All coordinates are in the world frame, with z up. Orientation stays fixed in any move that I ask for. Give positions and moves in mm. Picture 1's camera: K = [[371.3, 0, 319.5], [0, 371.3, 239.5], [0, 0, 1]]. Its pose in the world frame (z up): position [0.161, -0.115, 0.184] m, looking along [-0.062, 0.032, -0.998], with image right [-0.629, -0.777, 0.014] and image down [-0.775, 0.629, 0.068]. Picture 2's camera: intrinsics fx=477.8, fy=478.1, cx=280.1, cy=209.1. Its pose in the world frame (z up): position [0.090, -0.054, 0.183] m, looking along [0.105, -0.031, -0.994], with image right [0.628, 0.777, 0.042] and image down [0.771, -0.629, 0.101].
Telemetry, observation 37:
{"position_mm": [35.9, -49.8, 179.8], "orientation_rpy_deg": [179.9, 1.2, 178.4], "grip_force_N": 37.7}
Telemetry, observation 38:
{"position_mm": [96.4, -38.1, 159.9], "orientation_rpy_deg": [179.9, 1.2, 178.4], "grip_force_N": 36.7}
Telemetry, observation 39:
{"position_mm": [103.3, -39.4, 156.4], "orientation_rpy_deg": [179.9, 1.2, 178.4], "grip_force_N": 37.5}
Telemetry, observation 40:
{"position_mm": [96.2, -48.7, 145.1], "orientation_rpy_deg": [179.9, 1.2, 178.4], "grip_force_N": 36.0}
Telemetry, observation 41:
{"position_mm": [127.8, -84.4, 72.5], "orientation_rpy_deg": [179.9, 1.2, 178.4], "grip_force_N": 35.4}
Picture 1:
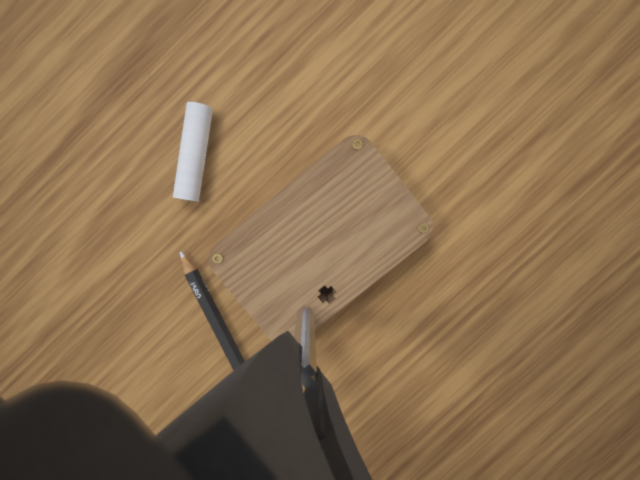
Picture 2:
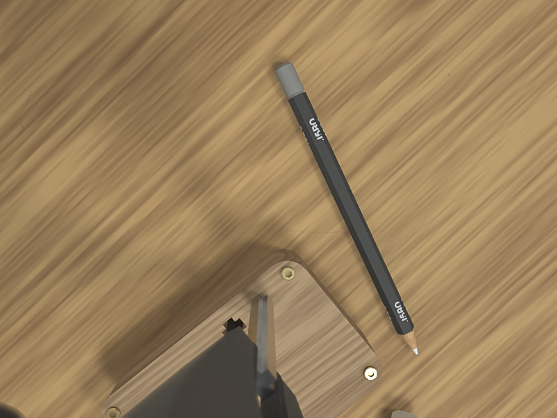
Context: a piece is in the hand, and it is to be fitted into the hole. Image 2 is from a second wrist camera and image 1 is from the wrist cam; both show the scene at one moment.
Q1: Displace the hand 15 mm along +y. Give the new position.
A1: [127.8, -69.4, 72.5]

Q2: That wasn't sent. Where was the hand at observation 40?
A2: [96.2, -48.7, 145.1]
